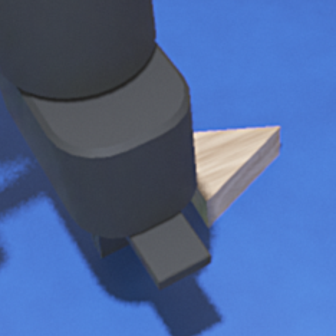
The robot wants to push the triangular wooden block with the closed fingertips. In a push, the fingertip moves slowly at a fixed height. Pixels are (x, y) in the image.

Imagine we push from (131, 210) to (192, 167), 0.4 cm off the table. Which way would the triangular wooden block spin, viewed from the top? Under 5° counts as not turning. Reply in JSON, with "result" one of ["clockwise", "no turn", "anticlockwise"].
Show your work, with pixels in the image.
In the image, it goes mostly right.
The center of mass is at (218, 167). Projected to the push's height, it's at (218, 175).
The push's line passes above the center of mass.
Pushing right, above the center of mass, turns it clockwise.
Answer: {"result": "clockwise"}
